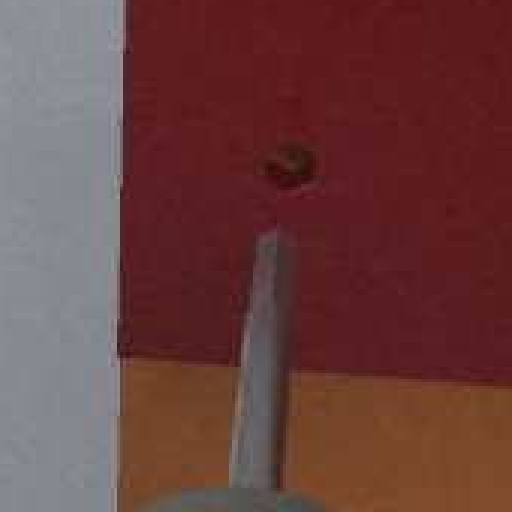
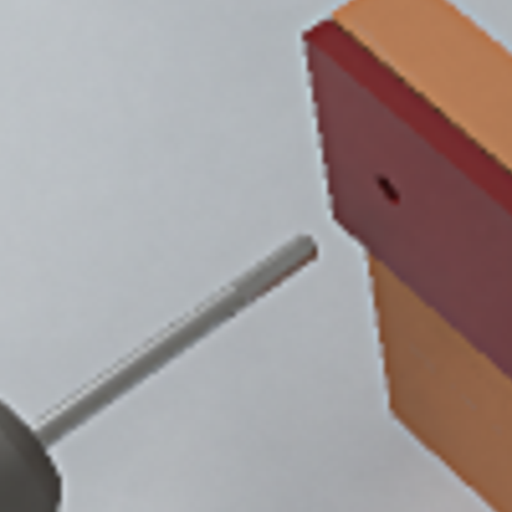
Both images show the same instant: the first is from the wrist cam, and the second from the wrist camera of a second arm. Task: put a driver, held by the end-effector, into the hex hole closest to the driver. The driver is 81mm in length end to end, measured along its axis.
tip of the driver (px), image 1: [277, 246]
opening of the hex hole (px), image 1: [290, 168]
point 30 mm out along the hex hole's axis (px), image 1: [270, 399]
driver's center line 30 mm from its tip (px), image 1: [253, 509]
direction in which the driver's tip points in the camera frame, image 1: [0.13, -0.47, 0.87]
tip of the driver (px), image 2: [310, 243]
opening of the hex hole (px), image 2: [388, 190]
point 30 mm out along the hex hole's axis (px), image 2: [168, 346]
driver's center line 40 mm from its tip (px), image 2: [5, 460]
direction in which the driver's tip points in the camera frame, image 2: [0.71, -0.56, 0.44]
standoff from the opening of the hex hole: 0.011 m
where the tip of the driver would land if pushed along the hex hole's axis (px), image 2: [385, 190]
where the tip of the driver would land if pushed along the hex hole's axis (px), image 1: [283, 174]
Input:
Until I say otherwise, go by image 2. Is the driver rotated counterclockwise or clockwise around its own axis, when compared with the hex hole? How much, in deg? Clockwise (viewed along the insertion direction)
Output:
clockwise, 1.8 deg
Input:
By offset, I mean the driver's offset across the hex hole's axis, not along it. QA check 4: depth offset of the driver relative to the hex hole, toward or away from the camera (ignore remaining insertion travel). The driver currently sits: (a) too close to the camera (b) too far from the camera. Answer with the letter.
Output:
b
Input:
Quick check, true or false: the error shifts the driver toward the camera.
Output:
False
